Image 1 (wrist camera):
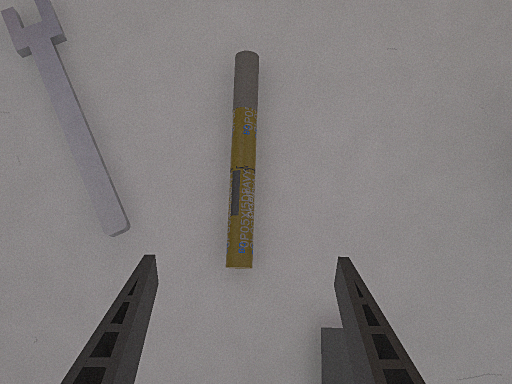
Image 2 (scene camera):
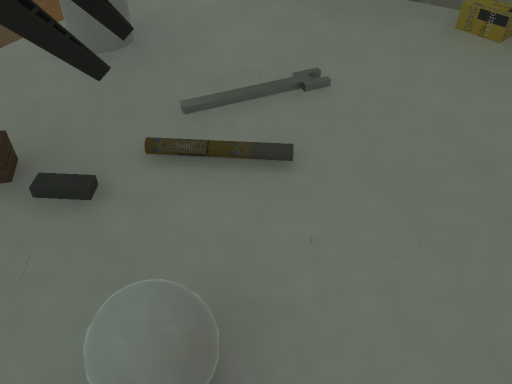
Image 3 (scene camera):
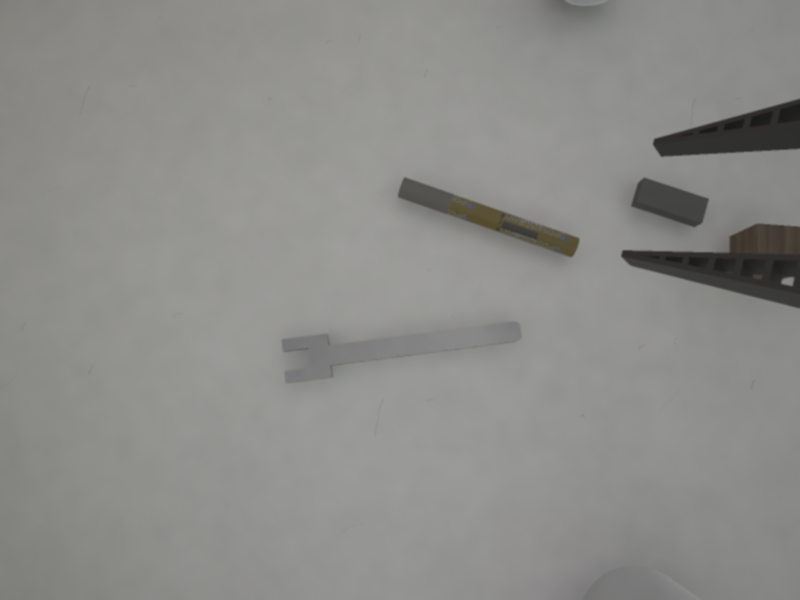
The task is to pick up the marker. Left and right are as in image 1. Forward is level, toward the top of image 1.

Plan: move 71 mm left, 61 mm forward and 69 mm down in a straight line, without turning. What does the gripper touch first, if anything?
Nothing
